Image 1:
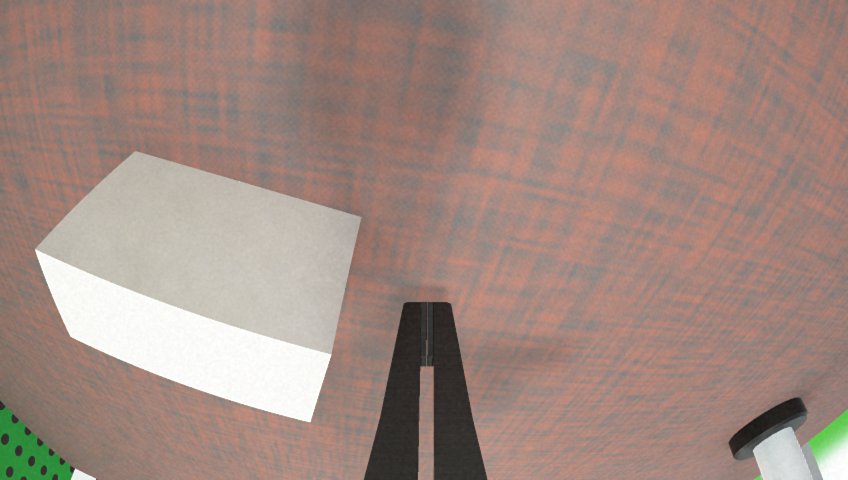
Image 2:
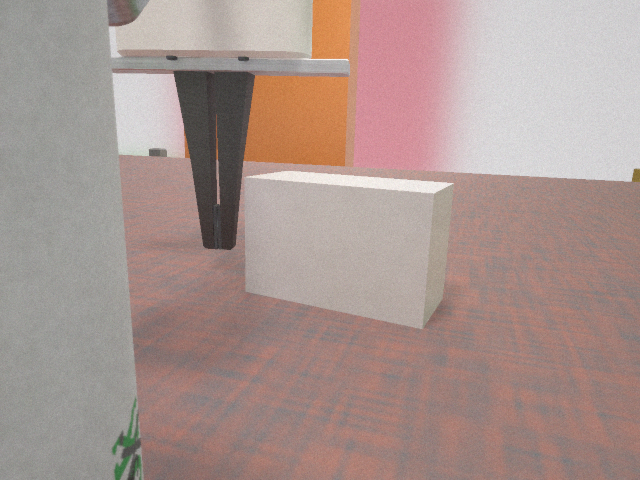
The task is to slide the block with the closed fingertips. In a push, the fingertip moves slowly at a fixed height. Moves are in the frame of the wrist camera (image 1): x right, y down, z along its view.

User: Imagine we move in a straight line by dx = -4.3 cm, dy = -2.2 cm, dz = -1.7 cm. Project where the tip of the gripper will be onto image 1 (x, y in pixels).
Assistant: [287, 241]

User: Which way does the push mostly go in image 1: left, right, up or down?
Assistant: left

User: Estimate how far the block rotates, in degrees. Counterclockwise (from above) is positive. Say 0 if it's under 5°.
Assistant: 15

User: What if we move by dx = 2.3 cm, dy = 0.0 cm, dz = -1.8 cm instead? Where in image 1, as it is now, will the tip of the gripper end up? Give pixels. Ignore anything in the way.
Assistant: [505, 315]

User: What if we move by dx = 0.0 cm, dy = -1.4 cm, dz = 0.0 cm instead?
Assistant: [427, 265]
